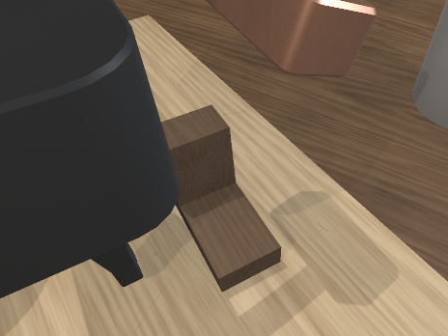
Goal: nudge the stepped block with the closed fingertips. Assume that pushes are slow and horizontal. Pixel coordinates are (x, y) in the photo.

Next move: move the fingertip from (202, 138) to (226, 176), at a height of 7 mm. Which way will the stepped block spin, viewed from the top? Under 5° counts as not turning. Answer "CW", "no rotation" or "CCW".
CW

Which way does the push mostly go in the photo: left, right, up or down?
down
